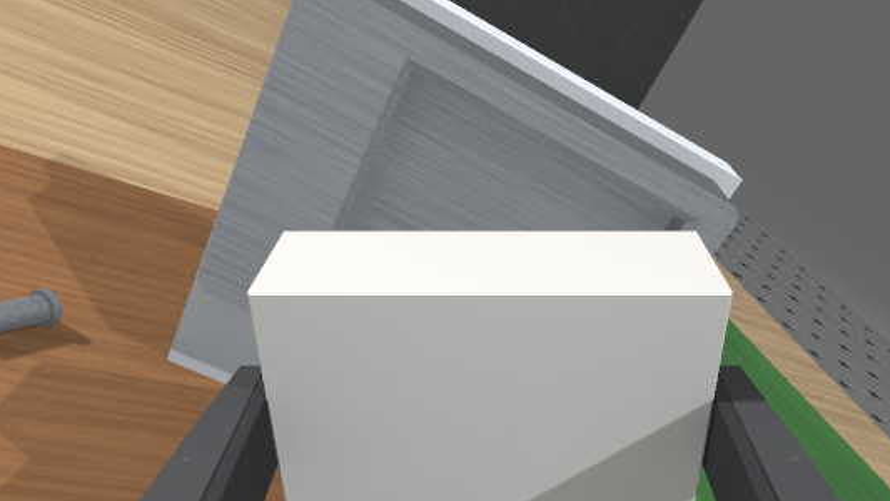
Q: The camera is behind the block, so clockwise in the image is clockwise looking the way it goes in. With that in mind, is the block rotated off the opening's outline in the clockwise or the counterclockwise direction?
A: It's rotated off in the counterclockwise direction.

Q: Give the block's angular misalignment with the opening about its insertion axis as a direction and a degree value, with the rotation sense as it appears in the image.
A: anticlockwise 28 deg

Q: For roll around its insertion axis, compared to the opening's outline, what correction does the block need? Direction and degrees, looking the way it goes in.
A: Clockwise 28°

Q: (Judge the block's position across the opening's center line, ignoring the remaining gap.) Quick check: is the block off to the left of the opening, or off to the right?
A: It's off to the left.

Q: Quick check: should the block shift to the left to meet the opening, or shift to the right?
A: It should shift to the right.

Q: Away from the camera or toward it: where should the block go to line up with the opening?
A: Toward it

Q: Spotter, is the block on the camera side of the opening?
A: No
